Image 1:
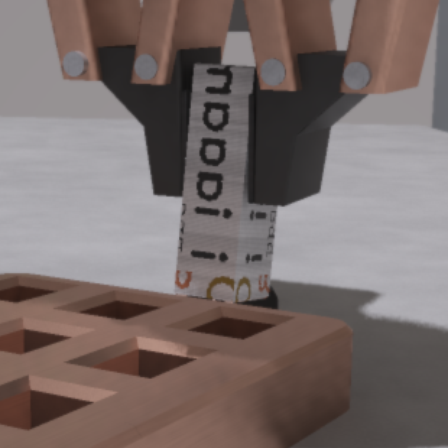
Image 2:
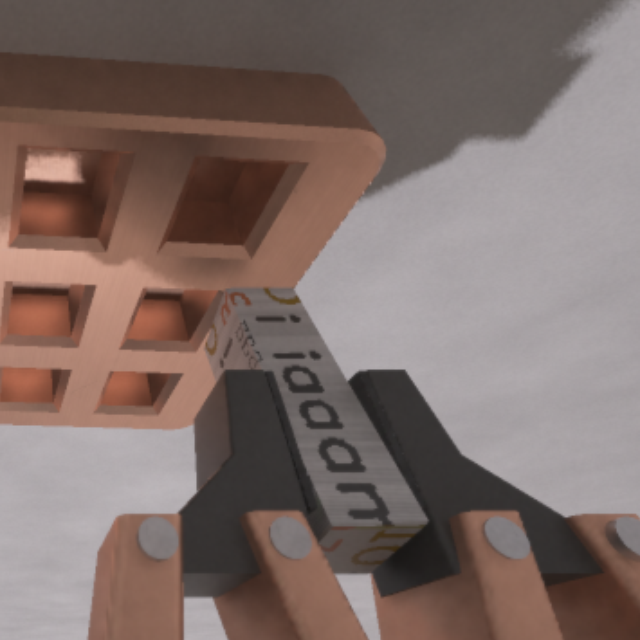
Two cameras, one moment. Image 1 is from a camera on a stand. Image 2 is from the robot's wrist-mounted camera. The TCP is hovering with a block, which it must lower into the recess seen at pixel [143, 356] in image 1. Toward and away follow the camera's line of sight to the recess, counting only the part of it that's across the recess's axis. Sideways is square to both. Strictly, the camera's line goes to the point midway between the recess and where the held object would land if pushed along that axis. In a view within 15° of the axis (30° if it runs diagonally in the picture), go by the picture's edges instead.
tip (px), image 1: (222, 296)
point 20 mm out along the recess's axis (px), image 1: (143, 246)
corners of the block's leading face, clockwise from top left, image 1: (173, 295), (212, 290), (268, 298), (232, 303)
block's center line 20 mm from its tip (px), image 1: (232, 189)
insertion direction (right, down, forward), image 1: [-0.03, 0.98, 0.21]
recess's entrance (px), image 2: (171, 322)
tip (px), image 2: (245, 318)
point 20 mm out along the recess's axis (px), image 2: (191, 406)
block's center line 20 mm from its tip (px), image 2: (287, 408)
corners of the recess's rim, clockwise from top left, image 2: (149, 293), (220, 296), (191, 348), (127, 345)
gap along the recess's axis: 9.4 mm
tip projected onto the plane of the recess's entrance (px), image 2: (232, 279)
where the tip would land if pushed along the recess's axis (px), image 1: (221, 345)
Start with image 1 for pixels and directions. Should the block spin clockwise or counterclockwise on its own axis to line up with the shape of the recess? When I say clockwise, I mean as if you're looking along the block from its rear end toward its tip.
clockwise
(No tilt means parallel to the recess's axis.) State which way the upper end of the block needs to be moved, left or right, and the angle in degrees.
Left, 4.3 degrees
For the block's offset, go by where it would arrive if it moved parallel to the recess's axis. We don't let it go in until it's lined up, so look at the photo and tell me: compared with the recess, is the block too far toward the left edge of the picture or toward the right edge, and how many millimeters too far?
Toward the right edge, 14.4 mm
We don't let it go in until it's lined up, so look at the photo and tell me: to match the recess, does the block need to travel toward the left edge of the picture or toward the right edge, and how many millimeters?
Toward the left edge, 14.4 mm
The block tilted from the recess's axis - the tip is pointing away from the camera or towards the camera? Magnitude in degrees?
6.0° towards
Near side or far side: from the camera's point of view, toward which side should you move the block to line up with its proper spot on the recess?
Near side
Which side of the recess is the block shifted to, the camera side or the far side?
The far side, 8.4 mm.
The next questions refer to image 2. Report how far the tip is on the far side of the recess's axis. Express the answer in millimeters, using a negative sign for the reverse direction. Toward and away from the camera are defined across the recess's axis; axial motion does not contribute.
-9.4
